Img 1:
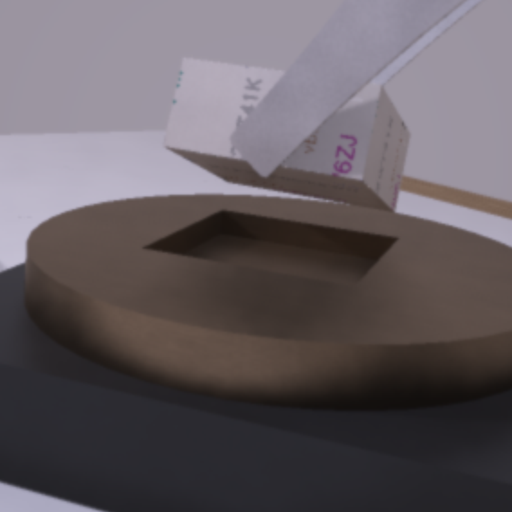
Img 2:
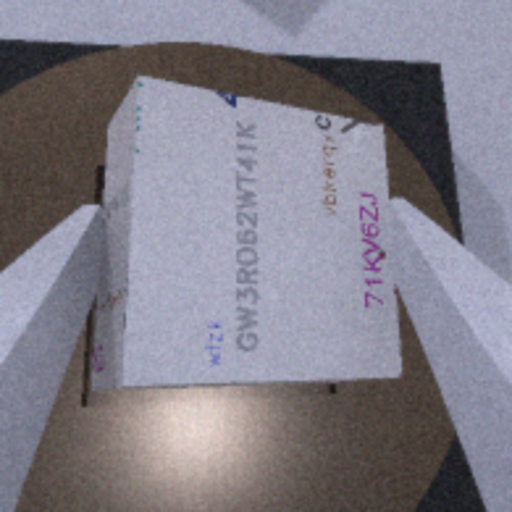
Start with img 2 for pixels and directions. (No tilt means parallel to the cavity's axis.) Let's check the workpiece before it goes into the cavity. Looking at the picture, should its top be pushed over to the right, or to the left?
Left
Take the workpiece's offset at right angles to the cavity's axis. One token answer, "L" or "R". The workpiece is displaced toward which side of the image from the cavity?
R
